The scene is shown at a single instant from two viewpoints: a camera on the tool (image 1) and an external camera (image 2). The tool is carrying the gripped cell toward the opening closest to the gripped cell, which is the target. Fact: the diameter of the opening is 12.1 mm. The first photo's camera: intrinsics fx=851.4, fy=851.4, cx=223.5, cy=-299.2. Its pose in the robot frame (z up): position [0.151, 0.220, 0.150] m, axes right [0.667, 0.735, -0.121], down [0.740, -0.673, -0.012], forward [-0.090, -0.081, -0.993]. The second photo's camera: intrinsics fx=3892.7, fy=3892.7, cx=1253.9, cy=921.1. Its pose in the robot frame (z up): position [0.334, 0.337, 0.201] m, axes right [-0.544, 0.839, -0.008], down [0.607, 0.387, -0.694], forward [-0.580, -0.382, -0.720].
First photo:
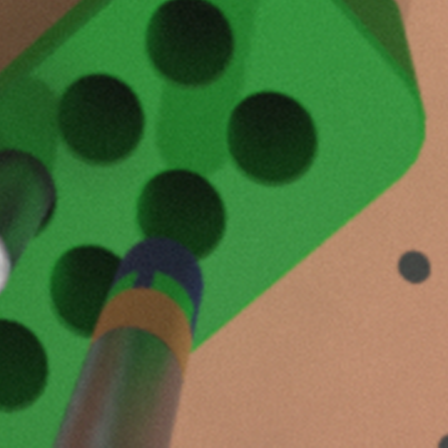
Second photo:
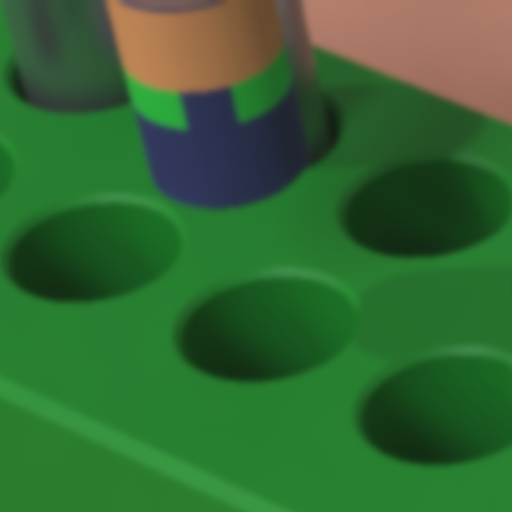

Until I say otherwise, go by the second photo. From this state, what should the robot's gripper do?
It's lined up and straight, so guide it straight in.
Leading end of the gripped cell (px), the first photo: (161, 279)
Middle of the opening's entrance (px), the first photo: (179, 215)
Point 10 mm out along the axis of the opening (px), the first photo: (165, 262)
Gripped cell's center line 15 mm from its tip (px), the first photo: (133, 375)
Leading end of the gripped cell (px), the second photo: (231, 167)
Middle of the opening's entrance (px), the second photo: (267, 323)
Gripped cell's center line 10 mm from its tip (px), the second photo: (201, 39)
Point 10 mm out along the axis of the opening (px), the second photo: (239, 205)
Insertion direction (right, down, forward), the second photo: [0.01, 0.69, 0.72]
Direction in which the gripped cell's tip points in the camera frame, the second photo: [0.01, 0.69, 0.72]
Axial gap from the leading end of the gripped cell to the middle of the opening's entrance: 13.1 mm
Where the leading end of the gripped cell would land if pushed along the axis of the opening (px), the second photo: (268, 324)
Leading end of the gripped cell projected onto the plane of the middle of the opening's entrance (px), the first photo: (179, 215)
